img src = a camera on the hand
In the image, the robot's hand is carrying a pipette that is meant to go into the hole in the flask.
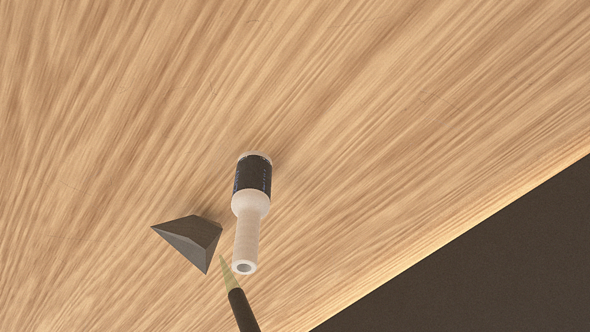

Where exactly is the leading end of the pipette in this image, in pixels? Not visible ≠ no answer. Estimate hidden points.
x=220, y=255
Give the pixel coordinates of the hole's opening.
x=244, y=268
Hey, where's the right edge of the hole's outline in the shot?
x=251, y=268
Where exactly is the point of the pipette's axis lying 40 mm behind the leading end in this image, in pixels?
x=242, y=311
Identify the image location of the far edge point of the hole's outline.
x=243, y=272
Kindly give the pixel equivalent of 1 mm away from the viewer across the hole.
1.3
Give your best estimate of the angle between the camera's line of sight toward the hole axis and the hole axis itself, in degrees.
56.3°
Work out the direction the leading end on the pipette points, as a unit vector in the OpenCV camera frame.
[-0.35, -0.28, 0.90]
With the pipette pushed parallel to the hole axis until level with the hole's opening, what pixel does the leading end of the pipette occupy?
x=220, y=251
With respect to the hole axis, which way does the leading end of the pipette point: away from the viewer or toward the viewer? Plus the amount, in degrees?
away, 27.8°
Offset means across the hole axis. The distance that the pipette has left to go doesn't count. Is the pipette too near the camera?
Yes
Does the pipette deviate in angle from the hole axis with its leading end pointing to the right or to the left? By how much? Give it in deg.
left, 16.0°
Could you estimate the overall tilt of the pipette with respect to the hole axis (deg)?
31.7°
